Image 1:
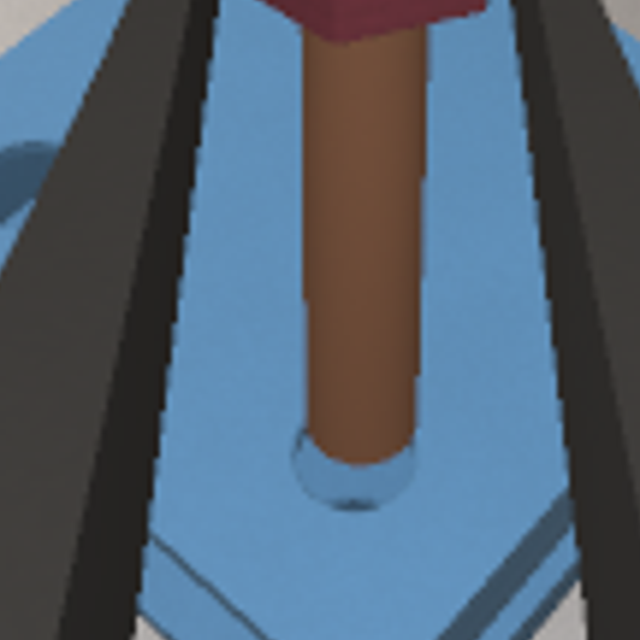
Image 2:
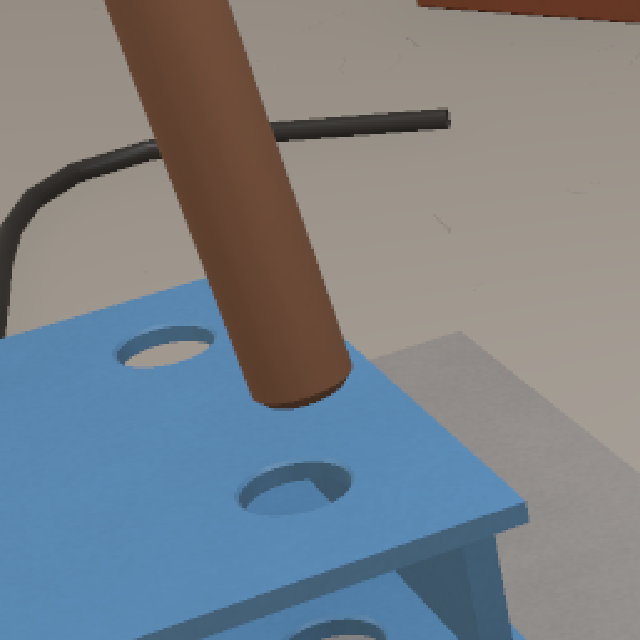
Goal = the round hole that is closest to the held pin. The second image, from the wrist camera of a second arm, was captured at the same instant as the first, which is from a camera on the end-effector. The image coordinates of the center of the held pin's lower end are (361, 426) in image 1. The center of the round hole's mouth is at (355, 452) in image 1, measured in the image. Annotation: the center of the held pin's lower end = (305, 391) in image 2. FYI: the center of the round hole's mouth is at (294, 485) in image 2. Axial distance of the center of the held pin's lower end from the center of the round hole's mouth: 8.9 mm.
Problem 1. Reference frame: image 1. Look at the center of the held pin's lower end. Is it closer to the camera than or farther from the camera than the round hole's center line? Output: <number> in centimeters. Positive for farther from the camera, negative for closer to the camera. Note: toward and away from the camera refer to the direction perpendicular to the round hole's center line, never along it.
-0.29
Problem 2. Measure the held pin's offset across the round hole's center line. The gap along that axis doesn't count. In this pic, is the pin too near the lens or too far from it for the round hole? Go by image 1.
Too near
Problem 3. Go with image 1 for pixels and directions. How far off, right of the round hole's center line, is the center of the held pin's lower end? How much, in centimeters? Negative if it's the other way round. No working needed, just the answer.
0.05
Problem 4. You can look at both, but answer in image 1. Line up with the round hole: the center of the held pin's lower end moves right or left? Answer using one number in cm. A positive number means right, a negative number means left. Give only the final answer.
-0.05
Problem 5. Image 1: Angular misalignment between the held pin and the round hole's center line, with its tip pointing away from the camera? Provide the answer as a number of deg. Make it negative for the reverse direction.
-8
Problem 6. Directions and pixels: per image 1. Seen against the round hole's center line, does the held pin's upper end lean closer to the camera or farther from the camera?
Farther
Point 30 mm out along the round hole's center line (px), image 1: (356, 235)
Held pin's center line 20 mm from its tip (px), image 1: (363, 247)
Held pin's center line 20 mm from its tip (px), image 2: (223, 159)
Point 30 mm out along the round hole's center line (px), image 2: (215, 146)
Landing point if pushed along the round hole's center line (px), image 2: (326, 485)
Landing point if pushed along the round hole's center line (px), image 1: (360, 485)
